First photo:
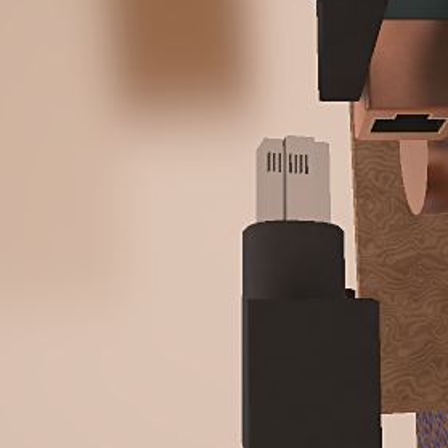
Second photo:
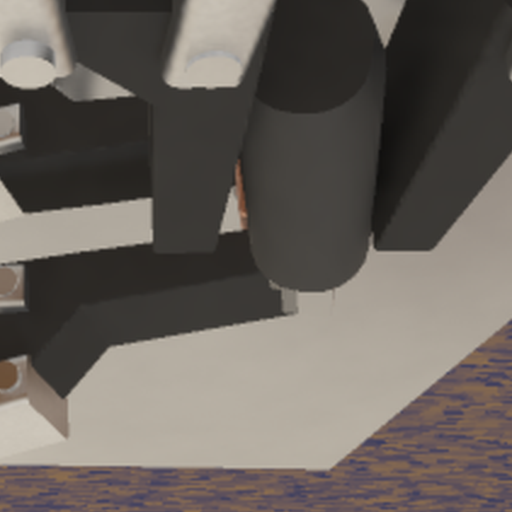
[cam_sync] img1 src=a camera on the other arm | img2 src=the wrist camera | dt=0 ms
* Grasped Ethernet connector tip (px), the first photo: (292, 145)
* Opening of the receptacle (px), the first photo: (407, 125)
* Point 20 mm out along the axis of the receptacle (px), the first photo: (411, 238)
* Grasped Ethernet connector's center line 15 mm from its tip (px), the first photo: (292, 229)
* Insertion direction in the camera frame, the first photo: [0.00, -0.98, 0.22]
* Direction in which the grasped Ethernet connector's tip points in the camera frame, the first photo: [0.00, -0.98, 0.22]
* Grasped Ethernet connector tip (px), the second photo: (312, 276)
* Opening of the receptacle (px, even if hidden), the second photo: (290, 158)
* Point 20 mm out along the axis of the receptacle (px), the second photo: (286, 84)
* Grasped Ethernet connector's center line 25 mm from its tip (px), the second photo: (311, 195)
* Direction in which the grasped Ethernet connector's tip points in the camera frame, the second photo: [0.15, 0.26, 0.95]
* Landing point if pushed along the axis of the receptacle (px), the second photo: (312, 284)
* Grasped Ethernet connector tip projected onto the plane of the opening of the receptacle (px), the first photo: (292, 128)

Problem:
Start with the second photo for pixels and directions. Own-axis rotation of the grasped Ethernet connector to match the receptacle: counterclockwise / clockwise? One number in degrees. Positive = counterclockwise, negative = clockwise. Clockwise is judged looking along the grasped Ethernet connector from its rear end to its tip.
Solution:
12

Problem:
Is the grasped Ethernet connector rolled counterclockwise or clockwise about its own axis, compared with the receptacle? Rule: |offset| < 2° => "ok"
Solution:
Clockwise

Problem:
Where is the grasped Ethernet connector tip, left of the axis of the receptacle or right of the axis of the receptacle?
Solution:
Right

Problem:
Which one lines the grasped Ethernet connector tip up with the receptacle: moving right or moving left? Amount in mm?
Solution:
2.5 mm left

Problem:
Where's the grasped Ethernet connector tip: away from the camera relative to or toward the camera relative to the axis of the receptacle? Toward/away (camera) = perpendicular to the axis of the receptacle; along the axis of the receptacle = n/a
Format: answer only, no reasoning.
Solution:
Toward

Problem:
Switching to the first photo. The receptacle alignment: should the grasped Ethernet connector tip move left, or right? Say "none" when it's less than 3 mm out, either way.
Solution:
Right
